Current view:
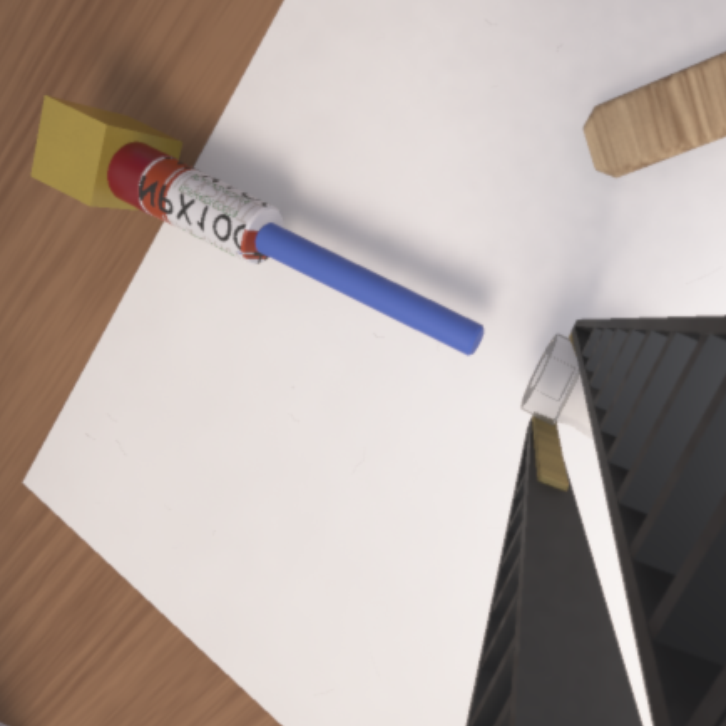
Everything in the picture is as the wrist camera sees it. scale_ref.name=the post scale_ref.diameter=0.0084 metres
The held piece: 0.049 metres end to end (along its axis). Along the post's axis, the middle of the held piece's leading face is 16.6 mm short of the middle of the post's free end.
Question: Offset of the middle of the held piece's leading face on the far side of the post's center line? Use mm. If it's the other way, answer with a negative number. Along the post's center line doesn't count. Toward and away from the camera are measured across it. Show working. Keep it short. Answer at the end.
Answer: Leading end at (539, 371), post at (477, 341)
Gap along the axis ≈ 16.6 mm
Pushed straight on, it lands at (478, 341)
Its miss has a component of 0.1 px away from the camera
Scale that way ≈ 0.87 px/mm
Offset = 0.1 / 0.87 = 0.1 mm
Final answer: +0.1

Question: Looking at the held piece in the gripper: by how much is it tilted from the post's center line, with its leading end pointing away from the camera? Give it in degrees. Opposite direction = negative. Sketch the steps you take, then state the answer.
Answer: If it were straight, the held piece would be seen about 84° from end-on
It's seen about 84° from end-on
Its tail end leans 84 - 84 = 0°
Final answer: 0
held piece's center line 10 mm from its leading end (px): (576, 389)
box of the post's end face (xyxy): [470, 328, 484, 354]
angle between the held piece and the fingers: 74°
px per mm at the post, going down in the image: 4.1
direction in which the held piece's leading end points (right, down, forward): [-0.89, -0.44, 0.14]
